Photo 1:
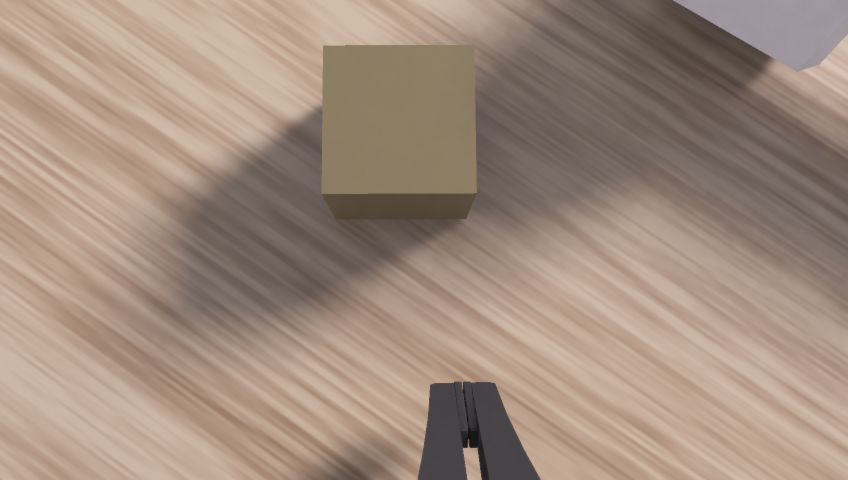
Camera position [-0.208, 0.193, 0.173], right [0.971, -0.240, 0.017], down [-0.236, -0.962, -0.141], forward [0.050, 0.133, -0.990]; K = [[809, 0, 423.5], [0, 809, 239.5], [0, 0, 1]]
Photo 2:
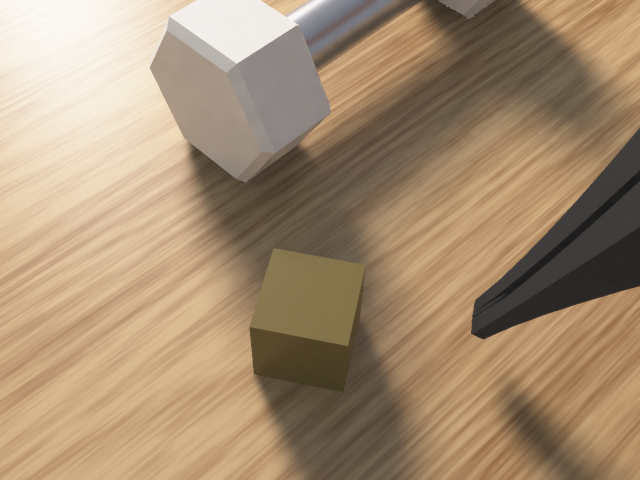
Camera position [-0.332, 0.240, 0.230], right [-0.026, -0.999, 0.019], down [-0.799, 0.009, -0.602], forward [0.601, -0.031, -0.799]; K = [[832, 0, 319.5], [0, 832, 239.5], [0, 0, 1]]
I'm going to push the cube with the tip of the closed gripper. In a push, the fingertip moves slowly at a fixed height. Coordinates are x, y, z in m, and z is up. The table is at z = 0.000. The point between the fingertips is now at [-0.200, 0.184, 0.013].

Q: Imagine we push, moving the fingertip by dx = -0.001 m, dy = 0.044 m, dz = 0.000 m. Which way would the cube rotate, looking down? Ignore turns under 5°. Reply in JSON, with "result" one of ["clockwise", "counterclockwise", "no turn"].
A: {"result": "no turn"}

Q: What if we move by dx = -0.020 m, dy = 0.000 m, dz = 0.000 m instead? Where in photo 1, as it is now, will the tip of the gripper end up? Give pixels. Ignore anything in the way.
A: [361, 415]

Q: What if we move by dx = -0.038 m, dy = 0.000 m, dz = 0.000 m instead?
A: [271, 438]
